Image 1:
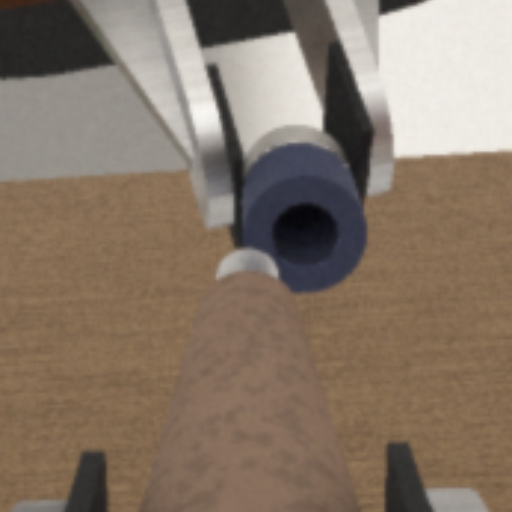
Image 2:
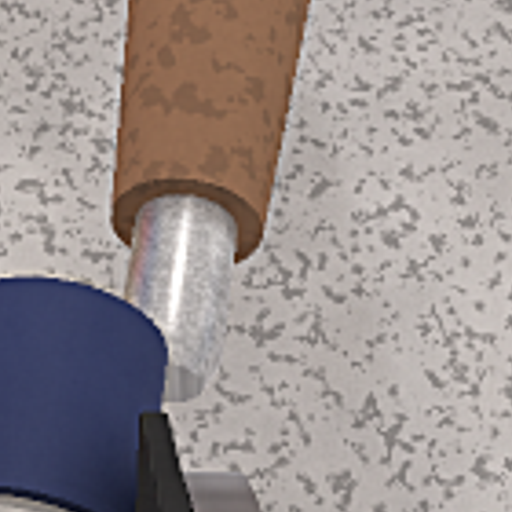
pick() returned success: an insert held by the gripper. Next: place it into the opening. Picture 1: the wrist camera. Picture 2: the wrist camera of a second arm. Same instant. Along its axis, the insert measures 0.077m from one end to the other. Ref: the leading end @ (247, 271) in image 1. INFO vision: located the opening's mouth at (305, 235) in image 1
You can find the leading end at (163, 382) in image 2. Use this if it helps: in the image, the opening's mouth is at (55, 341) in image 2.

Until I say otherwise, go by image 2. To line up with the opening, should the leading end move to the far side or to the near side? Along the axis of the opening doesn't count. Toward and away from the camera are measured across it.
near side
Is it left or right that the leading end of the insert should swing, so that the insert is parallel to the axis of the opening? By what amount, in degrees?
0°
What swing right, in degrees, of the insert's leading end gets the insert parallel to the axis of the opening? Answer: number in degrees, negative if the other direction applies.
0
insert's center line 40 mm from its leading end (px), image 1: (249, 446)
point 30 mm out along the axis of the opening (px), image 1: (324, 347)
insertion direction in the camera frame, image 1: [-0.05, -0.37, 0.93]
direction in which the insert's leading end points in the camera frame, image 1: [-0.04, -0.36, 0.93]
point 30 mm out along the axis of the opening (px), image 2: (116, 17)
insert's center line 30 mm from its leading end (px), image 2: (210, 58)
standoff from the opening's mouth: 0.2 mm
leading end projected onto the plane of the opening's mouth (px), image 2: (163, 384)
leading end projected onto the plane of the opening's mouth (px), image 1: (247, 270)
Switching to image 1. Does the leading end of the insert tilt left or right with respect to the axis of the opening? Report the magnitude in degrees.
0°
